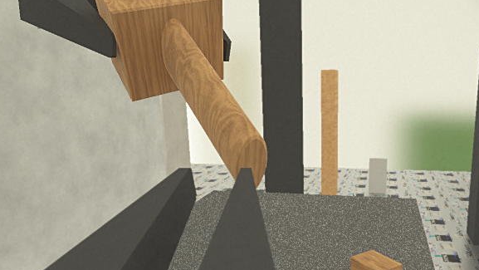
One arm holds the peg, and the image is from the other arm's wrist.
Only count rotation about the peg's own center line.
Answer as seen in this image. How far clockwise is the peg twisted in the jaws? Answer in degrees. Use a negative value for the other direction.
-16
